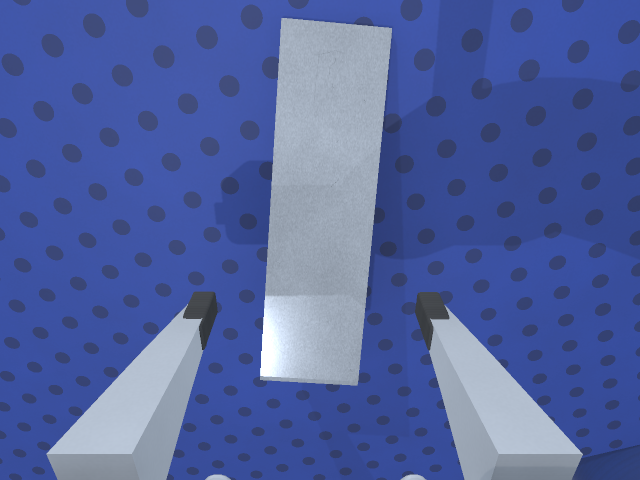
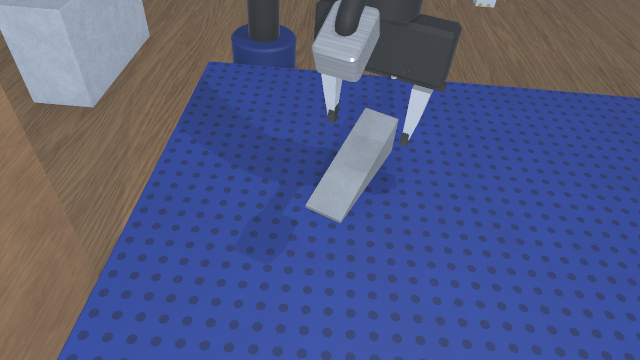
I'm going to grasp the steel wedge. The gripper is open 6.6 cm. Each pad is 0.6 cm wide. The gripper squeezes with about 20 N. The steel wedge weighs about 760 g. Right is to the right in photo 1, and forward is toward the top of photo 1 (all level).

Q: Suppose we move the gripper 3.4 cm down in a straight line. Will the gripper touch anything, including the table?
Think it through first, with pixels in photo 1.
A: Path of the gripper's tip: (316, 302) to (316, 252)
Height above the table: 4.2 cm to 0.7 cm
Nothing is in the way.
Answer: No
